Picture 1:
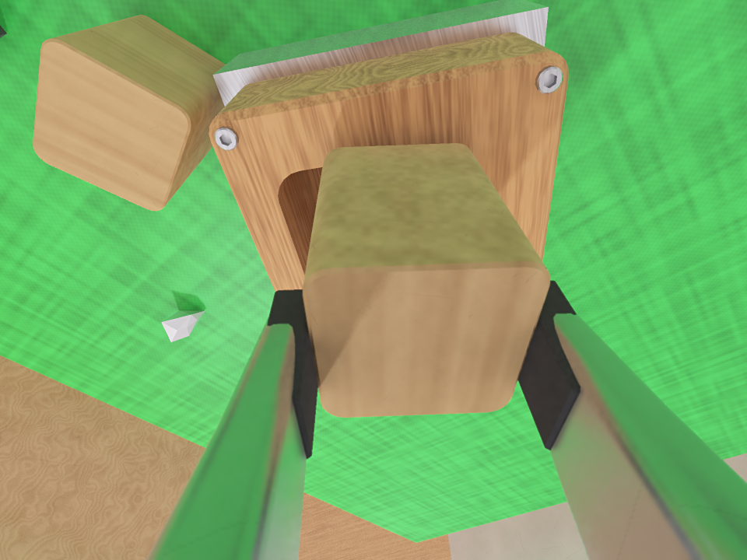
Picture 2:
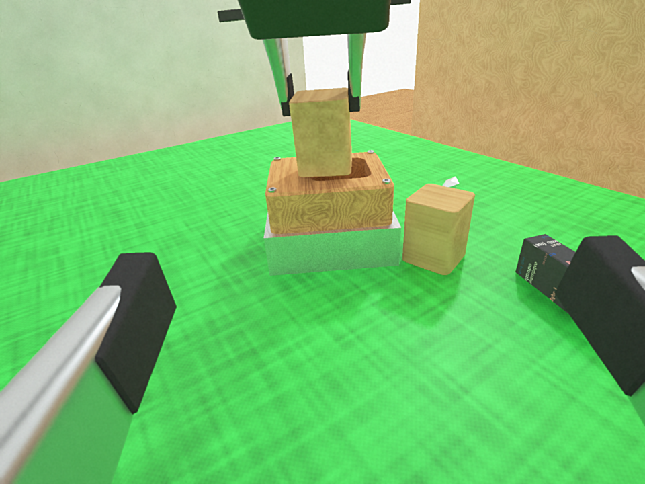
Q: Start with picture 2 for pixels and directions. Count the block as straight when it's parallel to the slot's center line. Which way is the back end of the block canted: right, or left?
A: It's canted left.

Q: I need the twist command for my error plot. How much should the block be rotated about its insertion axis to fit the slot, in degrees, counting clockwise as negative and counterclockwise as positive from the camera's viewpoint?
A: 8.3°

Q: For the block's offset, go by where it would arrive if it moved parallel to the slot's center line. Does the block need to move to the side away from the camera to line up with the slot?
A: Yes

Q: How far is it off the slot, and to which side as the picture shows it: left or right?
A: 9.4 mm to the left
